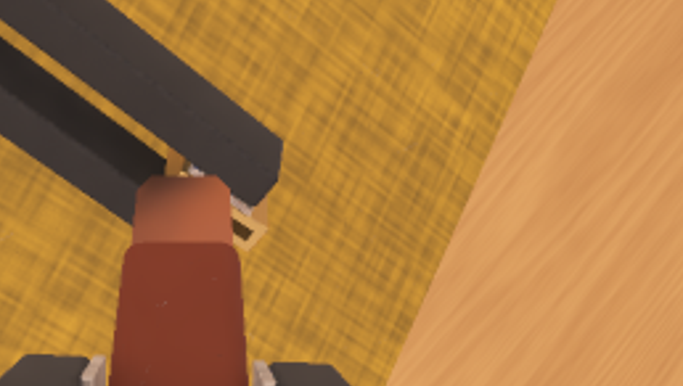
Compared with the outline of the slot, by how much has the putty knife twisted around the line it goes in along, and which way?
Anticlockwise, 36°.

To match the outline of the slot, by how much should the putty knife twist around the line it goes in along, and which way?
Clockwise, 36°.

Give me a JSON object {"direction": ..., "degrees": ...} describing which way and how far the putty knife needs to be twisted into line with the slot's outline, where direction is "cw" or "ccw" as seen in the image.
{"direction": "cw", "degrees": 36}

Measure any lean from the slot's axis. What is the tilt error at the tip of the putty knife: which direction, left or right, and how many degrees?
Left, 2°

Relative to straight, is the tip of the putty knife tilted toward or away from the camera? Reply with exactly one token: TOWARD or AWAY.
AWAY

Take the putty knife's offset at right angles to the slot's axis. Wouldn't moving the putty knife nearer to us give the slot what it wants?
No

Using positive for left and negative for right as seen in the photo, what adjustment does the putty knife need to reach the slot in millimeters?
-8 mm

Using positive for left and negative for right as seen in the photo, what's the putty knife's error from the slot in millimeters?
+8 mm

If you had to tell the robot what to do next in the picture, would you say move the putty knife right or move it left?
I'd say move it right.
